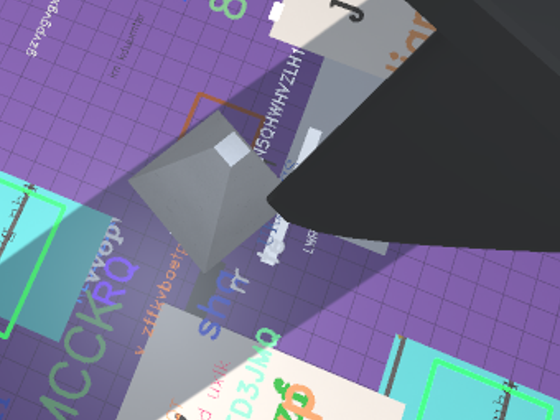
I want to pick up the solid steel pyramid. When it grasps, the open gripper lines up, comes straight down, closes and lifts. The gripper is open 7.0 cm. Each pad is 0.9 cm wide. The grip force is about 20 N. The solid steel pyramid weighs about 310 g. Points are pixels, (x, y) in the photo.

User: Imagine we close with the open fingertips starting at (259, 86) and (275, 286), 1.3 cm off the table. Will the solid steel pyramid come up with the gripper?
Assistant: No.
